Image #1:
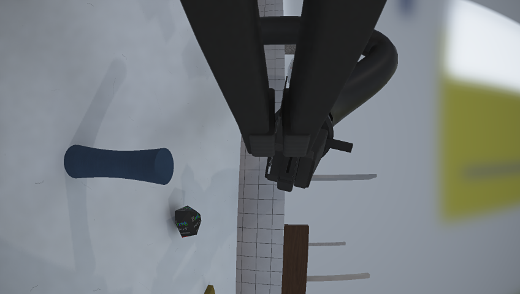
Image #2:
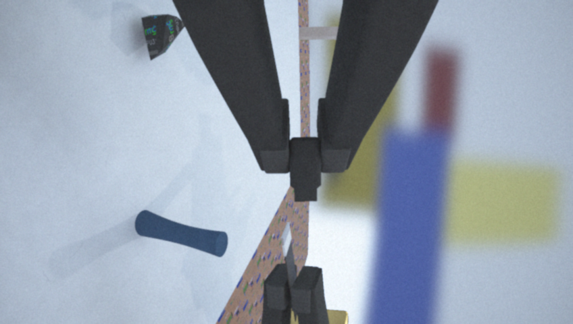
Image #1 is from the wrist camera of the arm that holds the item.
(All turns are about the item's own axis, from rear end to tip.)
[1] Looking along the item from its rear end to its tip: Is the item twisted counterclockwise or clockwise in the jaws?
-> Clockwise
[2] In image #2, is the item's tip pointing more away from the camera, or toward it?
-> Toward
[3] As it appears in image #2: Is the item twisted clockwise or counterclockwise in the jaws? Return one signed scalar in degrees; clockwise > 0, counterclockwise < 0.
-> -9
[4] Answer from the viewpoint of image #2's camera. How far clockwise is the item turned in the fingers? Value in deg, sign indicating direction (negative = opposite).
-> -9
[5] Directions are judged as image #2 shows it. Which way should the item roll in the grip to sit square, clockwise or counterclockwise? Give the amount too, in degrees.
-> Clockwise, 9°
